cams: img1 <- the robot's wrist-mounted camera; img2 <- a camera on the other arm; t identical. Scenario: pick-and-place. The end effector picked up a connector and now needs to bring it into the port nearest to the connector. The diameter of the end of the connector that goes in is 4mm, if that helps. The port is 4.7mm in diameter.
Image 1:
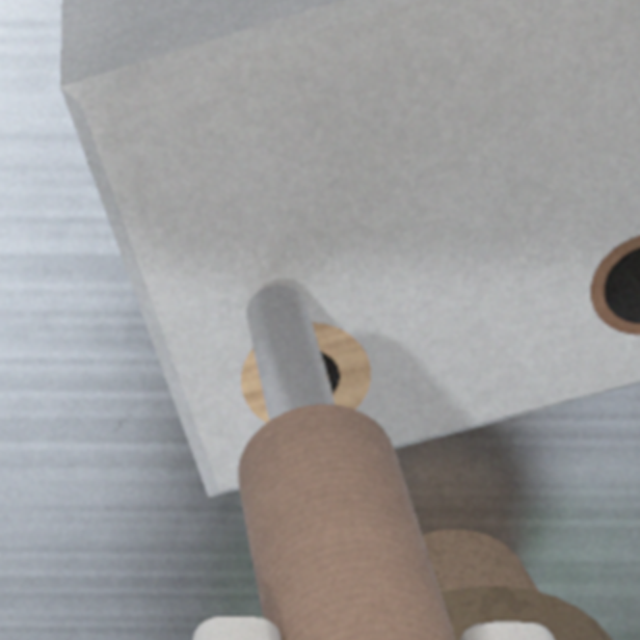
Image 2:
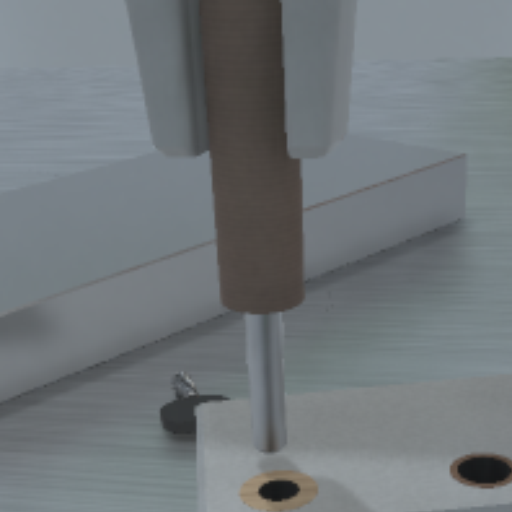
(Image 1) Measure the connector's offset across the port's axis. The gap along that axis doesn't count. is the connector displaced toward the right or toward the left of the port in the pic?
toward the left
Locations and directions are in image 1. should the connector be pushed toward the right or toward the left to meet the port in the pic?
toward the right
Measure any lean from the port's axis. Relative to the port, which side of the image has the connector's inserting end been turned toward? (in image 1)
Left
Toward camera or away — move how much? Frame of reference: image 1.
6.9 mm away from the camera.
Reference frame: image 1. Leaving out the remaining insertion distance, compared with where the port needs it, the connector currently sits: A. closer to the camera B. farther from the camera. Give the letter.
A
